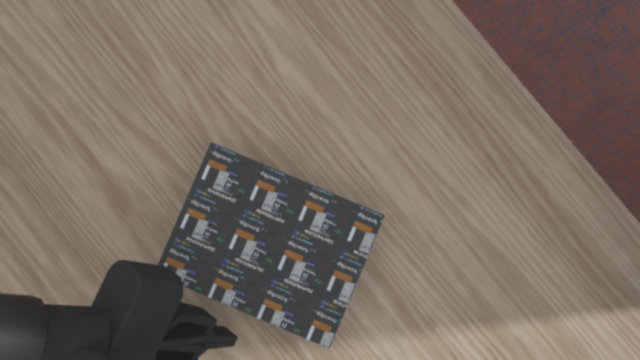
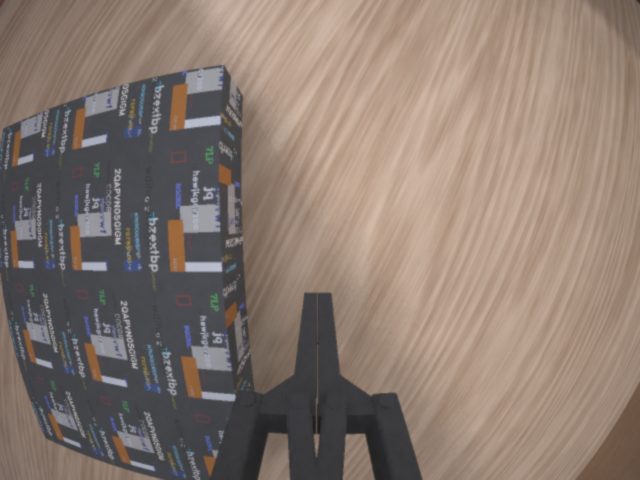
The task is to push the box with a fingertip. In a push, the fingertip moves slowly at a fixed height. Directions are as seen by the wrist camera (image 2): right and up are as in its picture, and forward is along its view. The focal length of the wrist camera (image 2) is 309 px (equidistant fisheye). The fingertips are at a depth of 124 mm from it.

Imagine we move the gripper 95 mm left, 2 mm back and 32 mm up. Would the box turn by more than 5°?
Yes

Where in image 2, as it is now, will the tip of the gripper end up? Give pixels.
(113, 233)

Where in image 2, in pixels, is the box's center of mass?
(101, 299)

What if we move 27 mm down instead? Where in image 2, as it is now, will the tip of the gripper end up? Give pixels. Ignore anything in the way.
(317, 369)

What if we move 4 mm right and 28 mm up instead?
(327, 240)

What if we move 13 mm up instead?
(317, 279)

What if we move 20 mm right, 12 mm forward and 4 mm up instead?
(362, 294)
